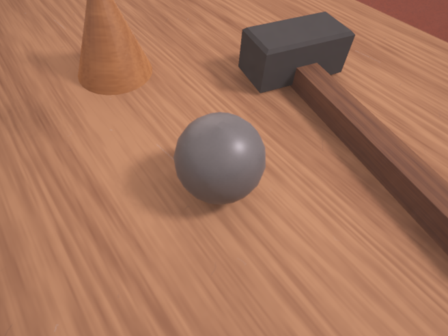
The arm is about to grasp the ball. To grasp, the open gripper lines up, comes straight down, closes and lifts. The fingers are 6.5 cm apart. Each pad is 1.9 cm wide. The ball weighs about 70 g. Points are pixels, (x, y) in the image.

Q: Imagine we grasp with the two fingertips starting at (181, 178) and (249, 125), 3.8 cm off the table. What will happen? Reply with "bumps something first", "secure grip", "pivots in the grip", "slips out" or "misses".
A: secure grip
